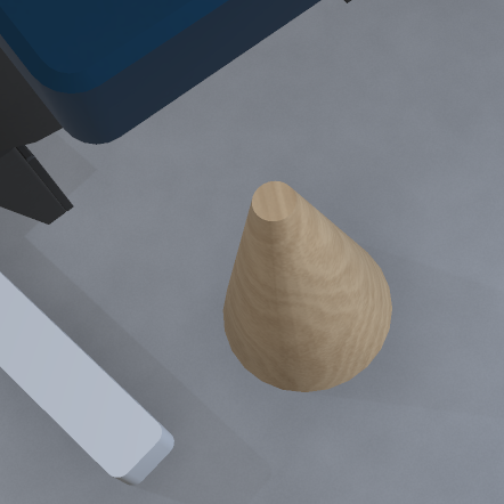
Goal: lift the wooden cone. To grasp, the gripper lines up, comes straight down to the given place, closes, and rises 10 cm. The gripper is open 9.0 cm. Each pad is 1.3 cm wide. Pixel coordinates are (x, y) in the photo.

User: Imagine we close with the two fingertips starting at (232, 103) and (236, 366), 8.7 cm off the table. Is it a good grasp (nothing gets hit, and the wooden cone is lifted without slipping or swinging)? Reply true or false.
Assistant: false
